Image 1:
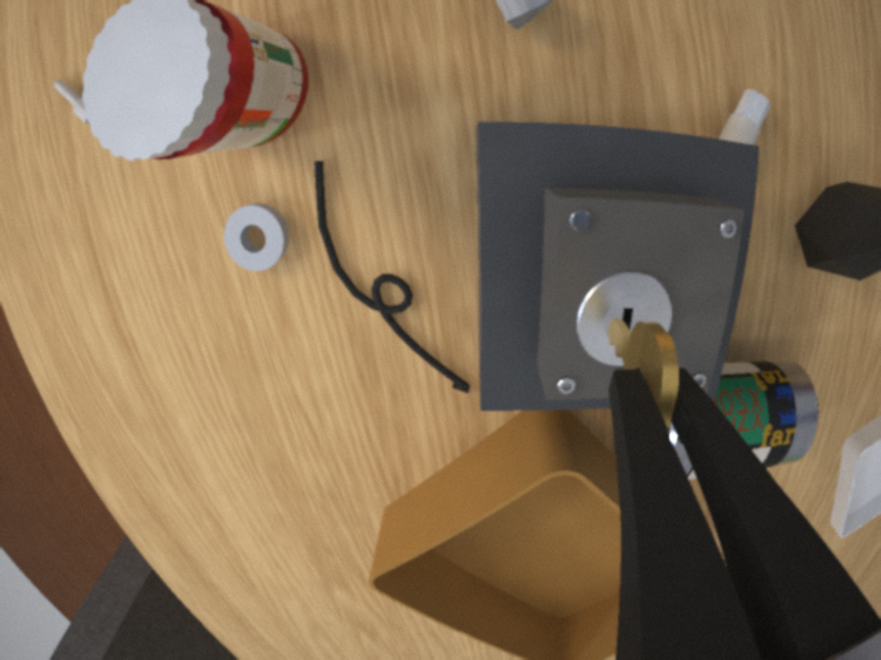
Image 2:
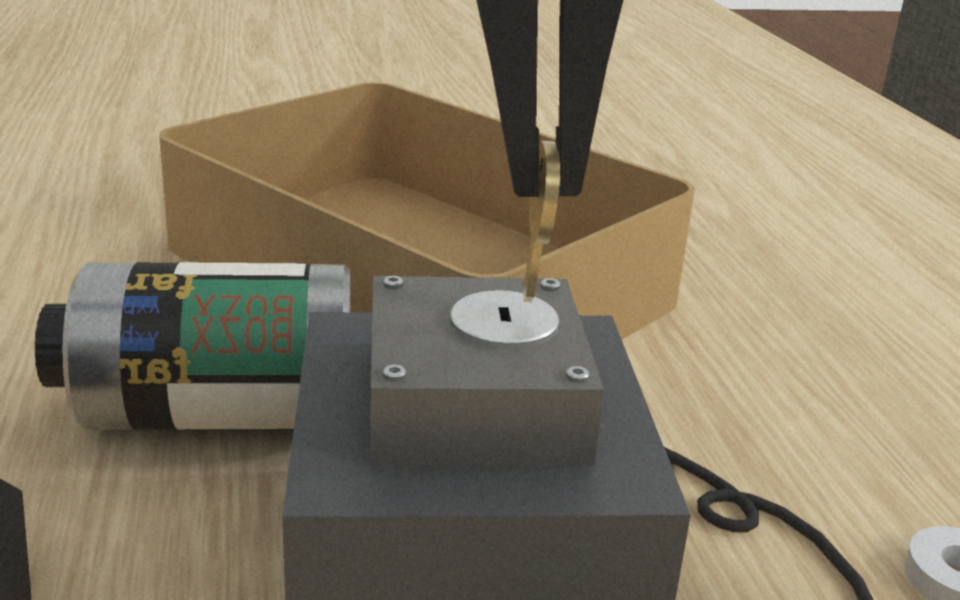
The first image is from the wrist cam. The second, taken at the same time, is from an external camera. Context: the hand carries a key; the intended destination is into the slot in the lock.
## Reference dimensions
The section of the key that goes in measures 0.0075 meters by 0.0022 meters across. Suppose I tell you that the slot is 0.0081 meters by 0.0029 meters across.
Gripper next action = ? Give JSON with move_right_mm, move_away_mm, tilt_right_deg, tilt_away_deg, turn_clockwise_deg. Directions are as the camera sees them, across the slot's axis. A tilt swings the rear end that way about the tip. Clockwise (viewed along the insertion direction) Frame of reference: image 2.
{"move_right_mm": -5.5, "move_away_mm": -0.5, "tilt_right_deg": -3, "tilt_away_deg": 3, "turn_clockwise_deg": -1}
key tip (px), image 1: [612, 327]
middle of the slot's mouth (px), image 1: [626, 321]
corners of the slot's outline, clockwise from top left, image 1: [623, 307], [633, 307], [629, 335], [619, 335]
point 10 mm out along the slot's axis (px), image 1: [638, 337]
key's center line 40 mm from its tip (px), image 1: [661, 407]
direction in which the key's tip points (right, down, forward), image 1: [0.12, -0.37, 0.92]
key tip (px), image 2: [527, 299]
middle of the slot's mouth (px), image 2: [504, 314]
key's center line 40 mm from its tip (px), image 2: [549, 156]
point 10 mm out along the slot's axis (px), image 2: [507, 279]
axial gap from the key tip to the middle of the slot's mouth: 4.5 mm
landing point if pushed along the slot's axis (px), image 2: [525, 315]
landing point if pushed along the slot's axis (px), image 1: [608, 320]
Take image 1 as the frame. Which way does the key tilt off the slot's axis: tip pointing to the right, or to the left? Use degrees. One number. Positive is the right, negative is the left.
3
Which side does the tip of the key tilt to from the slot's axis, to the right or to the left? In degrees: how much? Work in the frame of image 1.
right, 3 degrees
